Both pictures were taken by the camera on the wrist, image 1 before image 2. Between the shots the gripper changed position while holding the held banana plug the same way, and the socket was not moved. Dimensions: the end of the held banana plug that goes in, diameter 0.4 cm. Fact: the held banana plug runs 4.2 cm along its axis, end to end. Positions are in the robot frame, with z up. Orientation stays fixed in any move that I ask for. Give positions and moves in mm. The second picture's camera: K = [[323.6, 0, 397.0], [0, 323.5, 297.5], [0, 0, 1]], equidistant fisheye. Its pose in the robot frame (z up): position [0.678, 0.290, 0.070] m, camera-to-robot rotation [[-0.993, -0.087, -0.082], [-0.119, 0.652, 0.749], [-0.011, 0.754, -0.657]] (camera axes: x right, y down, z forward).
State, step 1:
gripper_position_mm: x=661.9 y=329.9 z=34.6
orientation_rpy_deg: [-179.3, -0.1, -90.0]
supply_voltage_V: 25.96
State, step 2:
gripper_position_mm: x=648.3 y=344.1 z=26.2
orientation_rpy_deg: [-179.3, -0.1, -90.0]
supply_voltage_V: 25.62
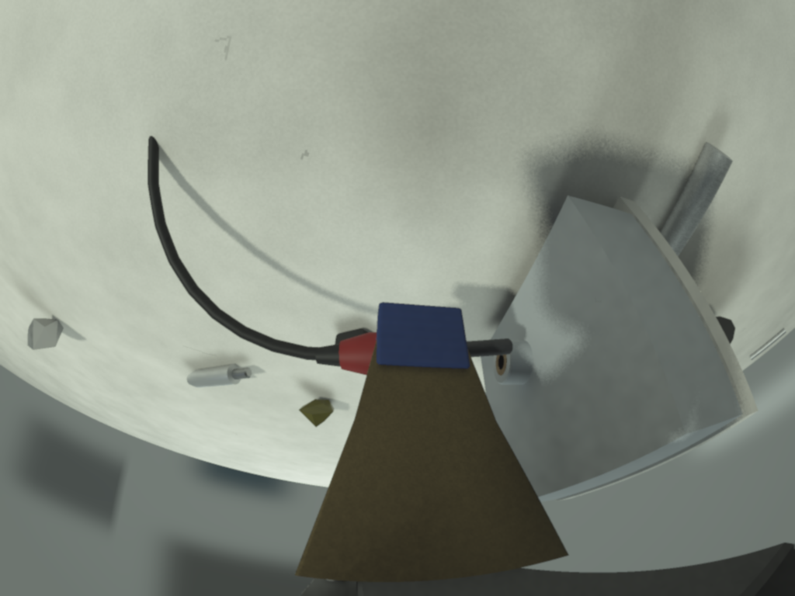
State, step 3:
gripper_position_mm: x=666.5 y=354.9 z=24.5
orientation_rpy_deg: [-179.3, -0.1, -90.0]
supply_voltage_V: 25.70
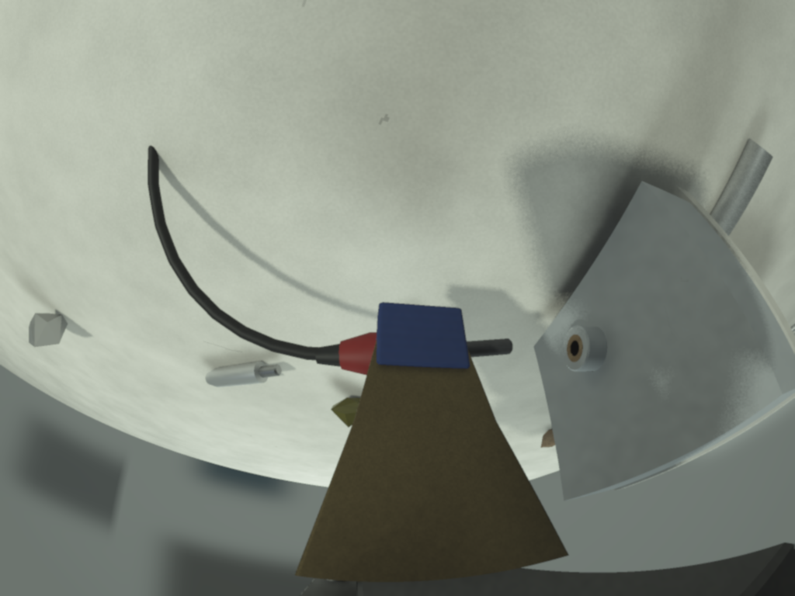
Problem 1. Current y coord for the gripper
354.9
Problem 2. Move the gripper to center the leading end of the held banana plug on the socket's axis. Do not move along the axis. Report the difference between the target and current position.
x=0.0 y=0.5 z=-0.4
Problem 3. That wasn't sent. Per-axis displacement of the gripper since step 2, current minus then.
x=18.2 y=10.8 z=-1.7
